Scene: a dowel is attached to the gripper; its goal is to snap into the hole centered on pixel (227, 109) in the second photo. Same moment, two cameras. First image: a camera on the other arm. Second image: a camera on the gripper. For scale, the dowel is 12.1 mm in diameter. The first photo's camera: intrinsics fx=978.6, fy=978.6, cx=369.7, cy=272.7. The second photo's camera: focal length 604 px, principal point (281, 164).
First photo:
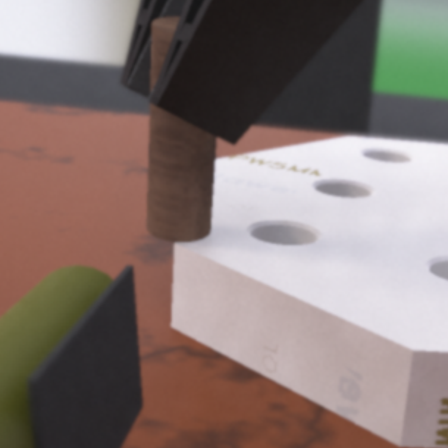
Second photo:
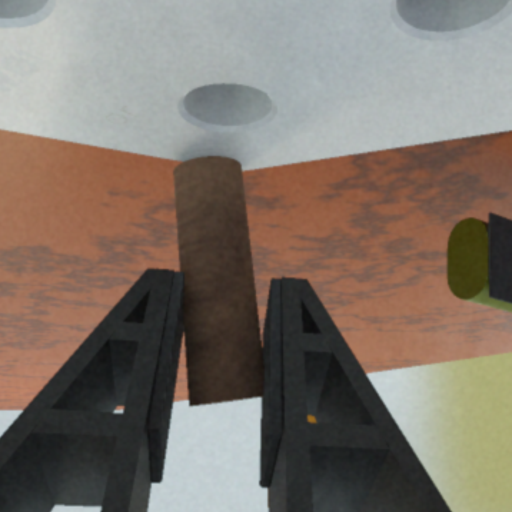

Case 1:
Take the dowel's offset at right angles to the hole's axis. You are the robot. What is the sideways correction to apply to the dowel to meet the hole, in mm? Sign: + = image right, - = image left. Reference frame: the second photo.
+3.0 mm

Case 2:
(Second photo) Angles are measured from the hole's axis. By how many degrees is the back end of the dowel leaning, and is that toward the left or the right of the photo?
6.5°, toward the right.

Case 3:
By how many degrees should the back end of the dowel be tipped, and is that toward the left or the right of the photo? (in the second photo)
6.5°, toward the left.

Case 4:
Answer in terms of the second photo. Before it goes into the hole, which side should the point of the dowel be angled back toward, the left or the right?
It should be angled back toward the right.

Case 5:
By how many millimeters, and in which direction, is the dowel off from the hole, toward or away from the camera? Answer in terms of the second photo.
20.4 mm away from the camera
